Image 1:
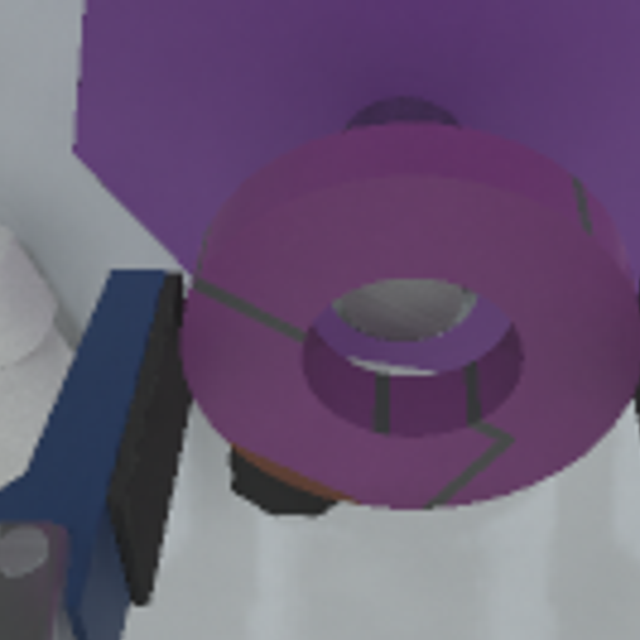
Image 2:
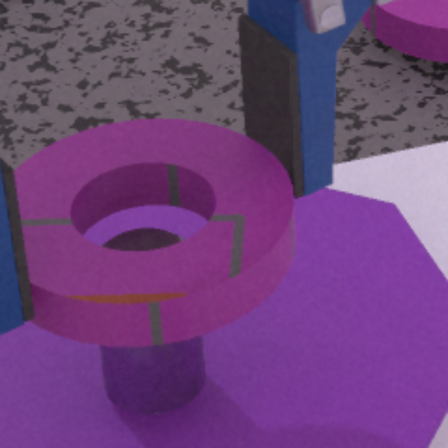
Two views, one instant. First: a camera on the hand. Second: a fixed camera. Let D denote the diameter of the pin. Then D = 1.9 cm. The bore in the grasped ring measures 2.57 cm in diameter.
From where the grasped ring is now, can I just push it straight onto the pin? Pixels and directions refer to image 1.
Yes. It's lined up and straight, so push it straight on.
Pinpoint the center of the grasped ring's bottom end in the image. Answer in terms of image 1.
(411, 302)
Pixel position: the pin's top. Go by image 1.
(402, 297)
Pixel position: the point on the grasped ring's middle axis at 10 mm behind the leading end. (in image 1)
(412, 361)
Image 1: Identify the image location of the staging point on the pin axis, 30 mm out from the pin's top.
(401, 499)
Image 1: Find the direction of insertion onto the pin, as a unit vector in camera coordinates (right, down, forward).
[0.01, -0.57, 0.82]
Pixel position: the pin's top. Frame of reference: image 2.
(142, 253)
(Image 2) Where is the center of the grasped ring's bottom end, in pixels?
(148, 248)
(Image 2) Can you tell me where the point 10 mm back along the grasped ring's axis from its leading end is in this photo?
(143, 206)
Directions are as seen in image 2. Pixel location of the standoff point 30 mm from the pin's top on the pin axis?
(128, 121)
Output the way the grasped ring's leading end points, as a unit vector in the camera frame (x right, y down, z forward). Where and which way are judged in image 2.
[-0.05, 0.83, 0.55]
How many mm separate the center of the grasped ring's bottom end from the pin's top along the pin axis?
0.6 mm
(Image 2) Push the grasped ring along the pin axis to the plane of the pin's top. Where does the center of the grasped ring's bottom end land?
(148, 251)
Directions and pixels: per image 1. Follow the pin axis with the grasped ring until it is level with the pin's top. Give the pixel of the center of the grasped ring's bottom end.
(411, 298)
